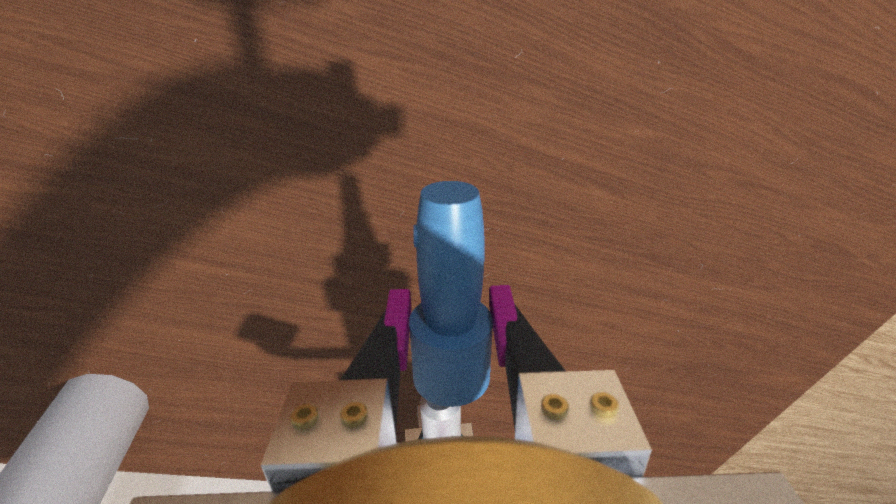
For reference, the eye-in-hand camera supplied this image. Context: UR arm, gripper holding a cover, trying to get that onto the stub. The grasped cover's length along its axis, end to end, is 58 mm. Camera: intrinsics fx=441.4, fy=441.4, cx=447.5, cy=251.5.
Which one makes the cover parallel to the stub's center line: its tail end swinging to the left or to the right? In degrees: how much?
Left, 1°
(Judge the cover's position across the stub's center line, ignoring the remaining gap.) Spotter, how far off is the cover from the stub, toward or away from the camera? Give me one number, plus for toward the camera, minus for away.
-1 mm
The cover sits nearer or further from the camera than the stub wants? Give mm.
Further, 1 mm.
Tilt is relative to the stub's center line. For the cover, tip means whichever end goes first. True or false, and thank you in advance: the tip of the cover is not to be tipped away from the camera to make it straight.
False
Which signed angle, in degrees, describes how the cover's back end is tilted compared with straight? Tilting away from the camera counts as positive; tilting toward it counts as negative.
+5°
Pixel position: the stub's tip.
(439, 398)
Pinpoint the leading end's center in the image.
(451, 376)
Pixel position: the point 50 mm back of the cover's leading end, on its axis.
(450, 222)
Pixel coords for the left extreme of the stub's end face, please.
(426, 399)
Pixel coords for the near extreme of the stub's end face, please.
(440, 410)
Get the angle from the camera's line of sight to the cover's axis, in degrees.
43°
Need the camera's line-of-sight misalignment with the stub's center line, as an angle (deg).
35°
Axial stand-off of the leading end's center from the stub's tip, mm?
9 mm
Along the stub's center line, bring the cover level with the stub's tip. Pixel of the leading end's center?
(452, 394)
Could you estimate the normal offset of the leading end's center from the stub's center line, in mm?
4 mm
